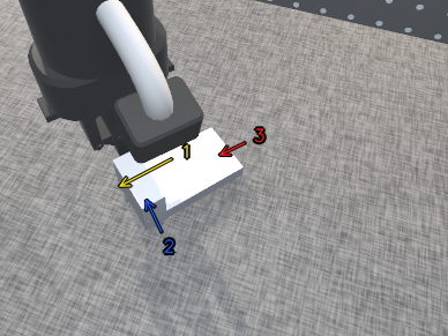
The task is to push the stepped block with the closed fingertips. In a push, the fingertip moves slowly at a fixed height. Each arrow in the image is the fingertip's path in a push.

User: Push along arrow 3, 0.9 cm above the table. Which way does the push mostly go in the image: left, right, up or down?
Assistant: left

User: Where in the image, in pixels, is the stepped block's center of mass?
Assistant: (170, 178)

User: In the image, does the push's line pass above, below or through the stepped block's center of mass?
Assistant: Through it

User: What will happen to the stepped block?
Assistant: It slides along with almost no turn.
